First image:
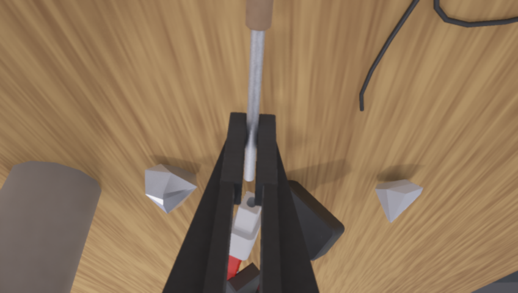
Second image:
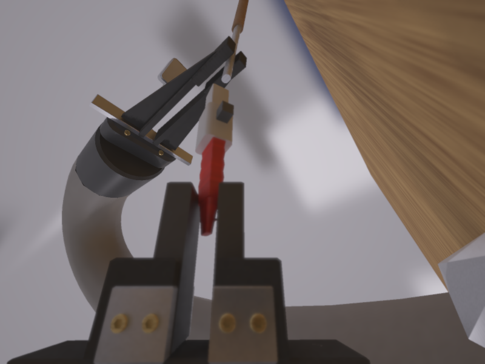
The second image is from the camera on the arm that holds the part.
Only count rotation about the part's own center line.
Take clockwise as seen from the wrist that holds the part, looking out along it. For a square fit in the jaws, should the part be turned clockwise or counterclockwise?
Counterclockwise

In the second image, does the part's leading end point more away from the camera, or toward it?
Away

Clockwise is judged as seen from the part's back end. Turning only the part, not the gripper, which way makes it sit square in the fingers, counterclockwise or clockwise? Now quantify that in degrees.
Counterclockwise, 29°

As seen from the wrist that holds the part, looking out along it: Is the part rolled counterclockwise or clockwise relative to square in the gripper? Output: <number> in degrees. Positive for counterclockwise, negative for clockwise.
-29

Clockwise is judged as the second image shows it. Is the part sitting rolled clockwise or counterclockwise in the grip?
Clockwise
